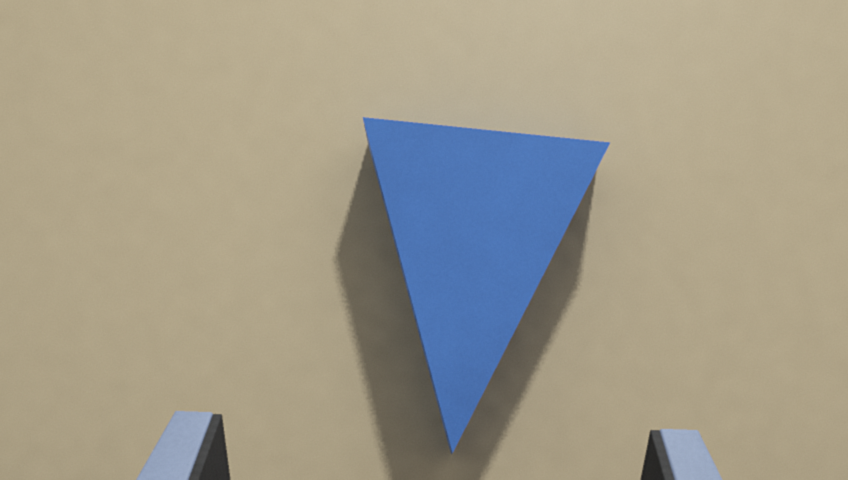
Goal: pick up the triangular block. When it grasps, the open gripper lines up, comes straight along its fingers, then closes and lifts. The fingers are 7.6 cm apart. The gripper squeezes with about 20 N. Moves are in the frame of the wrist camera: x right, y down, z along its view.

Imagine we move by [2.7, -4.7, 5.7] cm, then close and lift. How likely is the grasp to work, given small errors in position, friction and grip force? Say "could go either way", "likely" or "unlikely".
could go either way
